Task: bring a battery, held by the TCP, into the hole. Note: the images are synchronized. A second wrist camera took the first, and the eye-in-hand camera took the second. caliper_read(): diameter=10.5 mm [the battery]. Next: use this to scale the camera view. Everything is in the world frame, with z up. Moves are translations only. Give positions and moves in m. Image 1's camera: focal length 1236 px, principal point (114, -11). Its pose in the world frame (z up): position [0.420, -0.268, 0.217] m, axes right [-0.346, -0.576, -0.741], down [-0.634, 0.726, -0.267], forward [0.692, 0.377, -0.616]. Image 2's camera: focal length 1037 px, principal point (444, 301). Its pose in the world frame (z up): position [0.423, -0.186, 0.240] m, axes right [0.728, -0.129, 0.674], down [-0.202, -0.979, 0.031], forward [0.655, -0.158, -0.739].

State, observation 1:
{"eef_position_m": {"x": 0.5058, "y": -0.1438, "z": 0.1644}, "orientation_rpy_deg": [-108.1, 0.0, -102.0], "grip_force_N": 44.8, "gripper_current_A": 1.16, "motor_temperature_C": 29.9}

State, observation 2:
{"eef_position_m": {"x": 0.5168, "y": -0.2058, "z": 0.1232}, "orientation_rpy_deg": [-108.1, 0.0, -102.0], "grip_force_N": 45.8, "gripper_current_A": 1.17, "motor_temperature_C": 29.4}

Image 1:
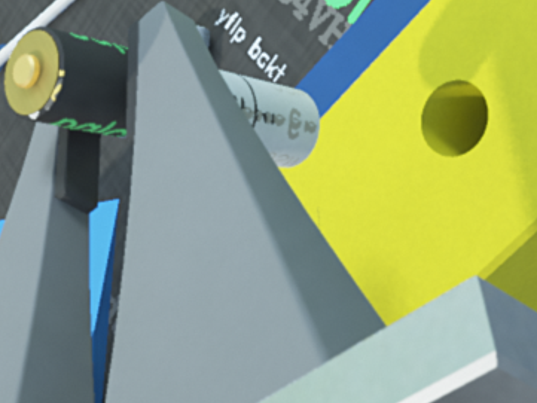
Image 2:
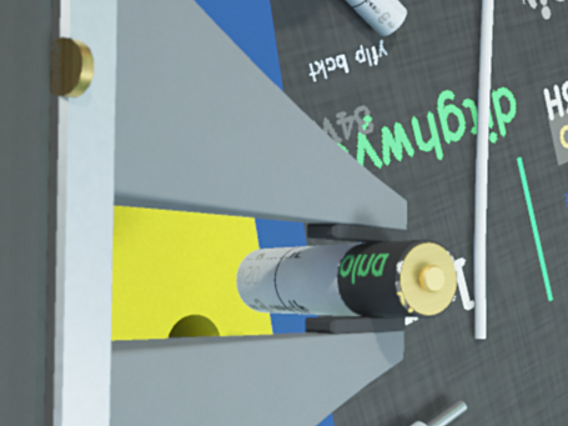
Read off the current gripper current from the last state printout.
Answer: 1.17 A

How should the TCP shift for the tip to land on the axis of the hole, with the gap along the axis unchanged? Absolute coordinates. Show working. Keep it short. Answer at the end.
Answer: Now at {"x": 0.5168, "y": -0.2058, "z": 0.1232}
Move by {"x": -0.0030, "y": -0.0114, "z": 0.0000}
x: 0.5168 - 0.0030 = 0.5138
y: -0.2058 - 0.0114 = -0.2172
z: 0.1232 + 0.0000 = 0.1232
Final answer: {"x": 0.5138, "y": -0.2172, "z": 0.1232}
